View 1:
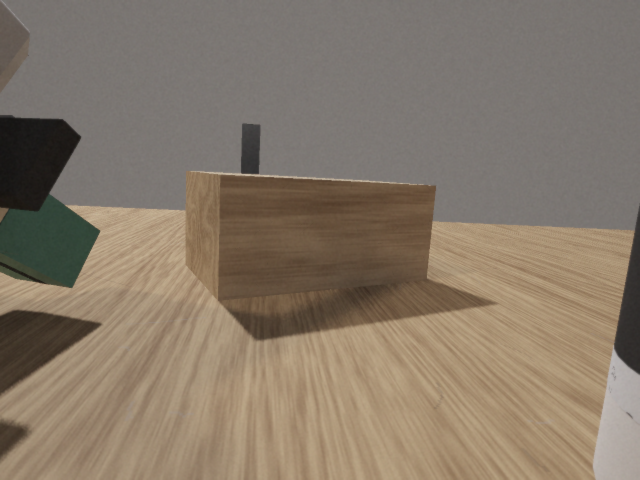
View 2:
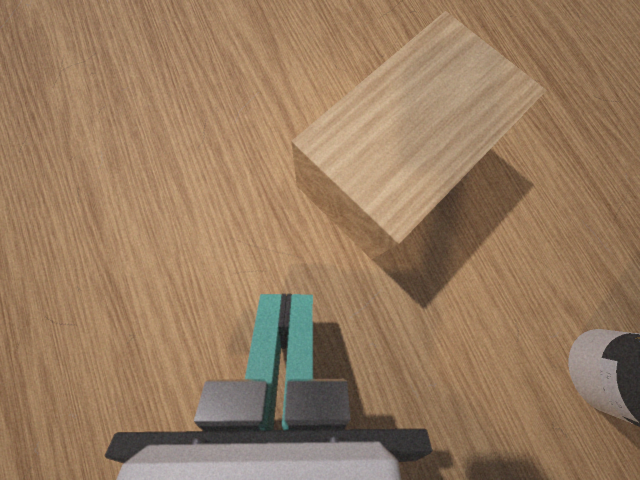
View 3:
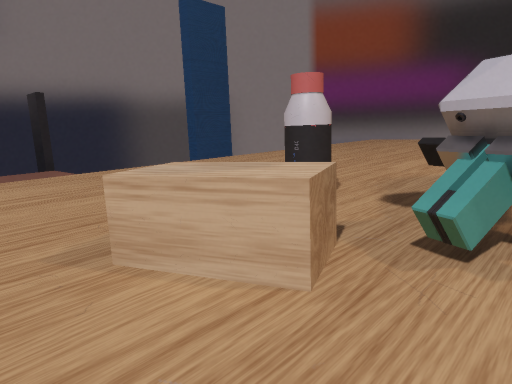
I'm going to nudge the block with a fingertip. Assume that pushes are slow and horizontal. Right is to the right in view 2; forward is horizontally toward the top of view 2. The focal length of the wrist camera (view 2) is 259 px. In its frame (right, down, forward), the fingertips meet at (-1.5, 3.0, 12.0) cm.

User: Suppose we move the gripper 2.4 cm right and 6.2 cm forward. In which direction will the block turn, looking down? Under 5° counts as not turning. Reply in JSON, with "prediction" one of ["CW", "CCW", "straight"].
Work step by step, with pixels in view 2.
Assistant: The push goes from (287, 305) to (338, 181).
In view 2, it goes mostly up.
The center of mass is at (405, 144). Projected to the push's height, it's at (401, 151).
The push's line passes left of the center of mass.
Pushing up, left of the center of mass, turns it clockwise.
Answer: {"prediction": "CW"}
